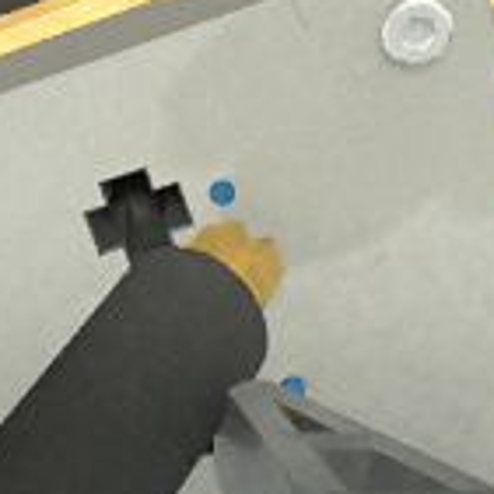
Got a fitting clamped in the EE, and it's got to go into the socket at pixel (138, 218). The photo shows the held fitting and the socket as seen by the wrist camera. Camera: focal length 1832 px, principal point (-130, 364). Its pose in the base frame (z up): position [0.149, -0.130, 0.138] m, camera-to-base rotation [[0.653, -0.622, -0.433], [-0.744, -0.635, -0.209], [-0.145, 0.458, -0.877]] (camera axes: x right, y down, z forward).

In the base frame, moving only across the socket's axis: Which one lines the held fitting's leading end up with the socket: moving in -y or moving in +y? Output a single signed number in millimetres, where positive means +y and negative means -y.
+7.5

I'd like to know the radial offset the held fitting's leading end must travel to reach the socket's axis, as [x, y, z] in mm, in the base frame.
[-3.5, 7.5, 0.0]

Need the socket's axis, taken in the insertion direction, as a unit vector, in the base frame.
[0.00, 0.00, -1.00]

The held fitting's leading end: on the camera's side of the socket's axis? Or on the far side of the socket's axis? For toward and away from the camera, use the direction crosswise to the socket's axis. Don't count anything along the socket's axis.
far side

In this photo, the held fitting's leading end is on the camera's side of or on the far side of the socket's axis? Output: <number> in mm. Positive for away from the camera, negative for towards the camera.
+3.1

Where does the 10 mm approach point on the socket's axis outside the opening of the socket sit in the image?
(136, 271)

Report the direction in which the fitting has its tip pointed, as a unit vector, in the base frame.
[0.36, -0.18, -0.91]

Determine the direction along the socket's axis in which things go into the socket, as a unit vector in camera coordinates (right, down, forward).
[0.14, -0.46, 0.88]

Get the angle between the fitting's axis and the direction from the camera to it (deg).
37°

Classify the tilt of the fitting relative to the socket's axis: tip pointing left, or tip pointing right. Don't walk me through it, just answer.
right

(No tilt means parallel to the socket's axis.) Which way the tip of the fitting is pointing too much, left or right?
It points too much to the right.

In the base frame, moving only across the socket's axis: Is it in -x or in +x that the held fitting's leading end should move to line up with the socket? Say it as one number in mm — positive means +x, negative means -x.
-3.5

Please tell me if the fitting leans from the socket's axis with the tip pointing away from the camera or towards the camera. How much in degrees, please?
towards, 7°

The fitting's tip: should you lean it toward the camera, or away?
away

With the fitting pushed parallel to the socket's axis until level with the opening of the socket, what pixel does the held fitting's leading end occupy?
(238, 251)

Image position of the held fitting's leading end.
(239, 259)

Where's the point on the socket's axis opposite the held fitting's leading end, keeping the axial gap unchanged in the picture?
(138, 226)

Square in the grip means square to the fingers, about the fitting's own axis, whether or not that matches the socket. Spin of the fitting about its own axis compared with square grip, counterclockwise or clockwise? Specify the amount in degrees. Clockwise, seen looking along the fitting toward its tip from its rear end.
counterclockwise, 29°

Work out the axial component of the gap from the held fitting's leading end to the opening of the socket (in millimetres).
1.5 mm
